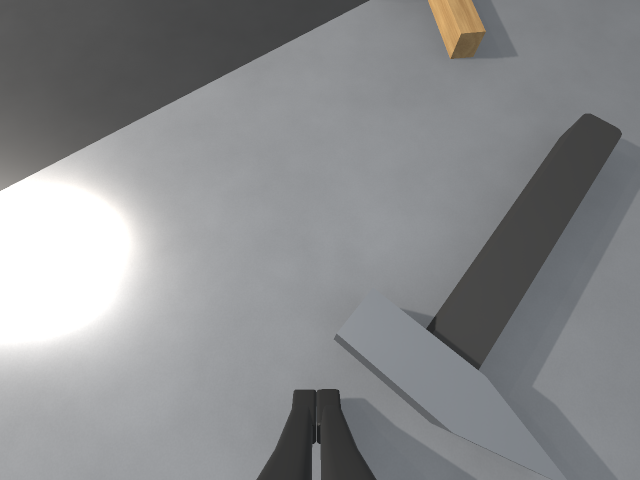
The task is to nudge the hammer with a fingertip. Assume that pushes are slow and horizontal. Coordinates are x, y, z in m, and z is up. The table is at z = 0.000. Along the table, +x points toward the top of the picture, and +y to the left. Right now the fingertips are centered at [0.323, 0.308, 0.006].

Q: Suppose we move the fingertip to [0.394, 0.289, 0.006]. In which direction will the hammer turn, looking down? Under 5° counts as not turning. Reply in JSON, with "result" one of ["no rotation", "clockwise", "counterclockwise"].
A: {"result": "clockwise"}
